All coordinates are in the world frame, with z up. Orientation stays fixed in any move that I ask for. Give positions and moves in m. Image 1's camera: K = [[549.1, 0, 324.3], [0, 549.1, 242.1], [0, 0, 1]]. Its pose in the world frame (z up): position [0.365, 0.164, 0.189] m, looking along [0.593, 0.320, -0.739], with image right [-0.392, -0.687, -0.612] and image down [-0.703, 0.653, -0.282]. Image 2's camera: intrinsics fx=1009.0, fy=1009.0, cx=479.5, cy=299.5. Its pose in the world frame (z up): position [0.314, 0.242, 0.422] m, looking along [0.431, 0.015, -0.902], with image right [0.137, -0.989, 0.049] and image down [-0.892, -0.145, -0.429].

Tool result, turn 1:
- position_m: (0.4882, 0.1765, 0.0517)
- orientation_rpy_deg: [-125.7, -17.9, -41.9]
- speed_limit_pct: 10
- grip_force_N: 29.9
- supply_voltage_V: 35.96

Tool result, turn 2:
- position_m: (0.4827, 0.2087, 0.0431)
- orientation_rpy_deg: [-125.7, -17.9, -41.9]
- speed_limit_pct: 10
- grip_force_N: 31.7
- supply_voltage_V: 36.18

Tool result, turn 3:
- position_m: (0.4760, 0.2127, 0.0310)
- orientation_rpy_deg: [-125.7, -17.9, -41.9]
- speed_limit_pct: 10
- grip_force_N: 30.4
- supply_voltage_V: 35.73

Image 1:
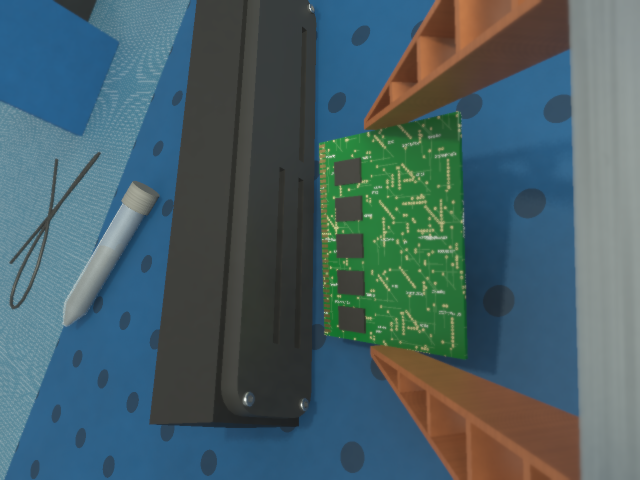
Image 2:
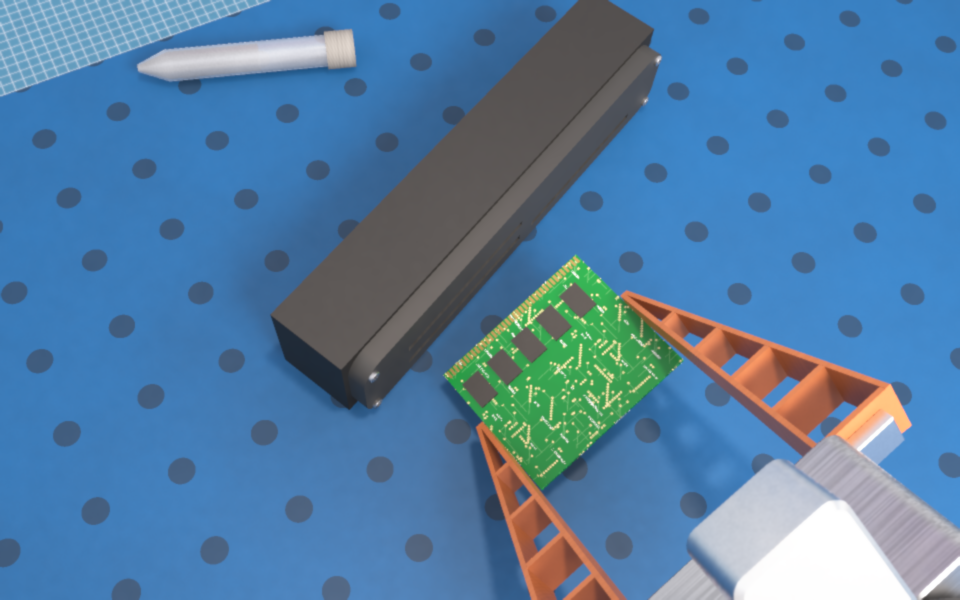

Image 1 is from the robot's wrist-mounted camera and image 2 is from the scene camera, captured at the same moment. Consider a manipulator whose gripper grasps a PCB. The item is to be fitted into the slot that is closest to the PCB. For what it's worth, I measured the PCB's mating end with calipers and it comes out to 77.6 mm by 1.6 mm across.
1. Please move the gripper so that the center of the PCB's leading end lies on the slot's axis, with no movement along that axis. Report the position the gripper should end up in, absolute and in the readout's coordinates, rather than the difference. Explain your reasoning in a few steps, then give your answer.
Now at (0.4760, 0.2127, 0.0310)
Move by (0.0000, 0.0000, 0.0001)
x: 0.4760 + 0.0000 = 0.4760
y: 0.2127 + 0.0000 = 0.2127
z: 0.0310 + 0.0001 = 0.0311
So: (0.4760, 0.2127, 0.0311)

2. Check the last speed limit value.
10%

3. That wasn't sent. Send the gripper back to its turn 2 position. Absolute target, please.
(0.4827, 0.2087, 0.0431)
